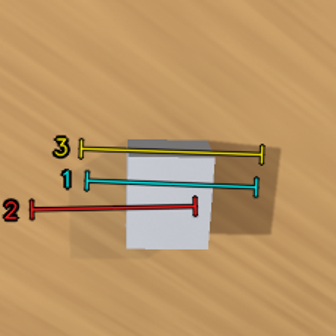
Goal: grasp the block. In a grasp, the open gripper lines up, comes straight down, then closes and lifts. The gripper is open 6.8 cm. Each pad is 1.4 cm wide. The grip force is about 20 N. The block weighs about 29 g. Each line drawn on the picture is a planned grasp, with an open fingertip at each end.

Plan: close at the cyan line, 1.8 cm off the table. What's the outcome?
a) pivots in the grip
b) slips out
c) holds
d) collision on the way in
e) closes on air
c
